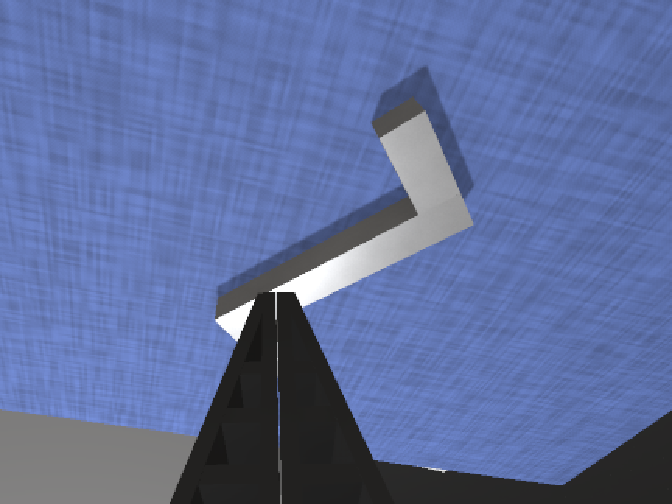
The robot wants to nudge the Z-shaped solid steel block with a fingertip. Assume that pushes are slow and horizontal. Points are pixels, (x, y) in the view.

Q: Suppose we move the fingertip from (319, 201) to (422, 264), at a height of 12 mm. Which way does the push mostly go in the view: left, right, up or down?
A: right

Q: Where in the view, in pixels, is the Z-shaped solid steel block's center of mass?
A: (330, 265)

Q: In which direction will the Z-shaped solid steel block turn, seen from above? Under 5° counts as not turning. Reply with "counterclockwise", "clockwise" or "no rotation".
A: clockwise
